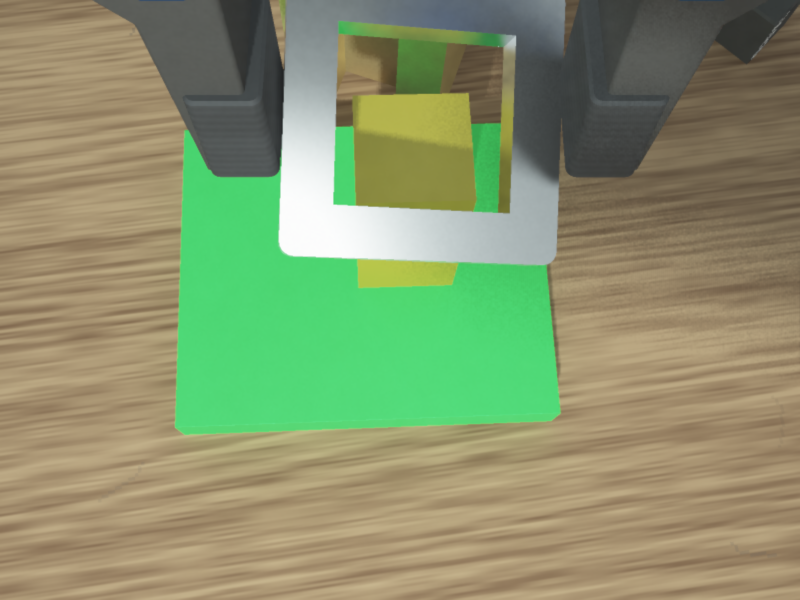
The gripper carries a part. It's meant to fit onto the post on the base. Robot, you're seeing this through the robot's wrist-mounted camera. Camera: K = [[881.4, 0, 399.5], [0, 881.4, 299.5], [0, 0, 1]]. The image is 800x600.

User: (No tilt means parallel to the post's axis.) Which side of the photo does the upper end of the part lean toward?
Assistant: The right.
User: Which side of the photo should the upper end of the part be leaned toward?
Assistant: The left.
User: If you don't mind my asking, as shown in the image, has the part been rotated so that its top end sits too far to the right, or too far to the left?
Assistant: Its top end sits 9° too far to the right.
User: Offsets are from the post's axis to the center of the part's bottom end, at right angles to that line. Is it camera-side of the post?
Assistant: Yes.
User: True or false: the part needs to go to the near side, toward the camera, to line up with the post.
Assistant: False
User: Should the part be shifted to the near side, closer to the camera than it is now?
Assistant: No
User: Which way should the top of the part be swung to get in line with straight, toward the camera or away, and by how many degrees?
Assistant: Away from the camera, 17°
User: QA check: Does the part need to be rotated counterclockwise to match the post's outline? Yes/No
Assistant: Yes
